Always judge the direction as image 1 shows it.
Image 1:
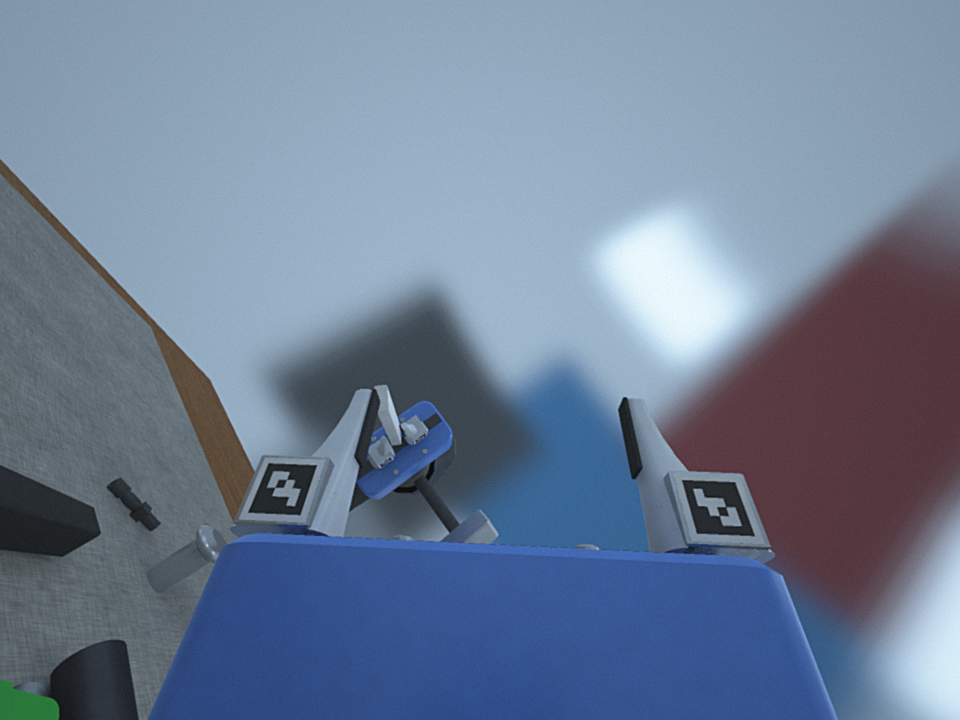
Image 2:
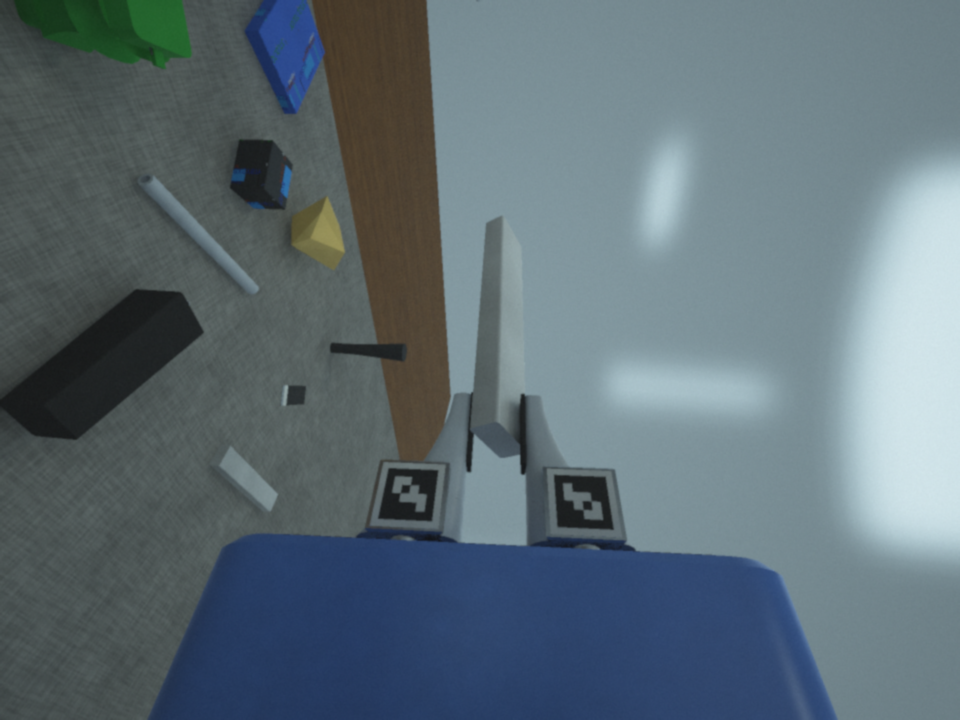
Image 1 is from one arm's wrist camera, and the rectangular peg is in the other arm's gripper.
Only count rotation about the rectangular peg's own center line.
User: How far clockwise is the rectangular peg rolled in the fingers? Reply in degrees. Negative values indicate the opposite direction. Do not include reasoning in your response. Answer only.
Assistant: +28.5
